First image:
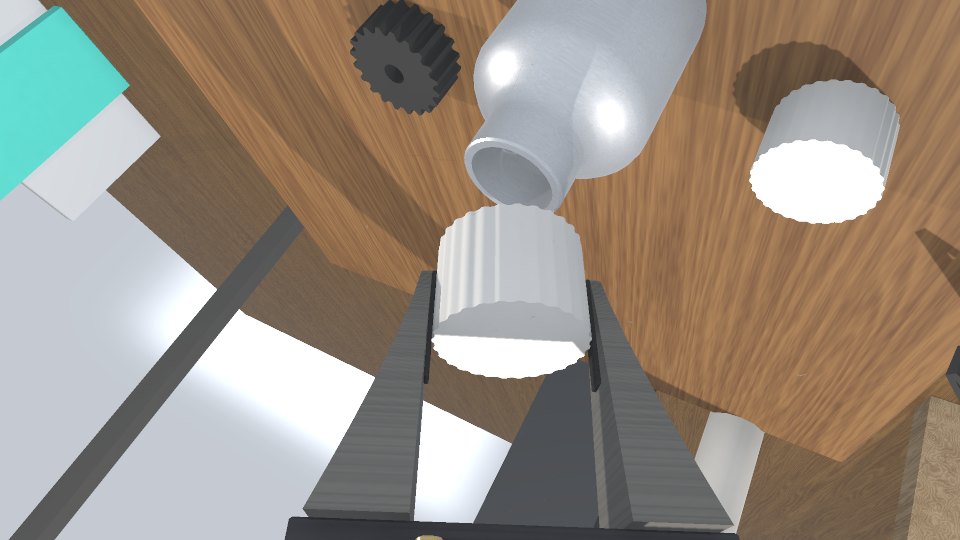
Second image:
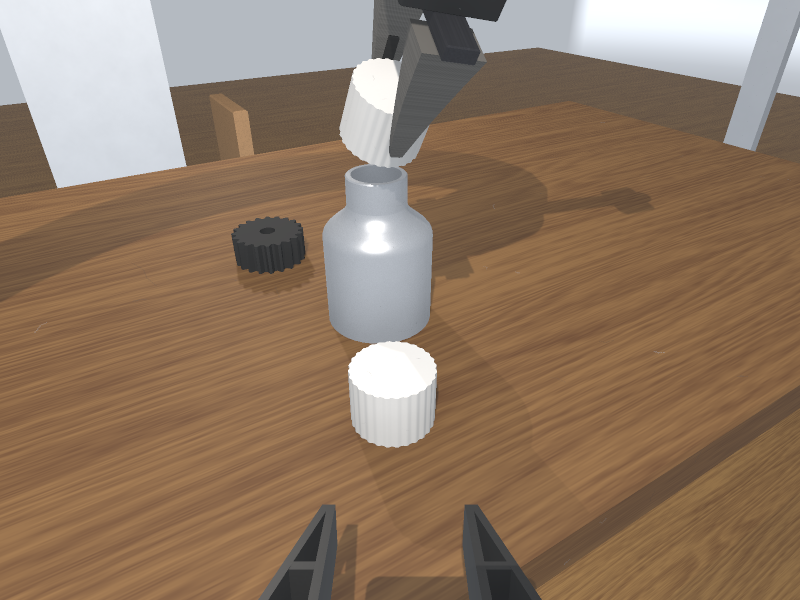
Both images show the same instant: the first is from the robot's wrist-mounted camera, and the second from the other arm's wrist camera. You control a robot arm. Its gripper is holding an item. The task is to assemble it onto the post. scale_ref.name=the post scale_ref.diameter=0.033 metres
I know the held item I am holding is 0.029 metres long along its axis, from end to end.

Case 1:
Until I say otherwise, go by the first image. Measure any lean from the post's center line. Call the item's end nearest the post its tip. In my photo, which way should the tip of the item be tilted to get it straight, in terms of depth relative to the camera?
Toward the camera
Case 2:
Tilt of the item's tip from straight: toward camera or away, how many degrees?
Away, 16°
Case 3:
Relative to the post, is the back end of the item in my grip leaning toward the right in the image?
Yes
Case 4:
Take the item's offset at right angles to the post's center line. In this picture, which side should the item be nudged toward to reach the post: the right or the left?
It should be nudged toward the left.
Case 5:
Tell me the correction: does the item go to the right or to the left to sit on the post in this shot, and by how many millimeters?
To the left, 10.3 millimeters
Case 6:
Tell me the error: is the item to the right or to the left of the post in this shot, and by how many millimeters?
To the right, 10.3 millimeters
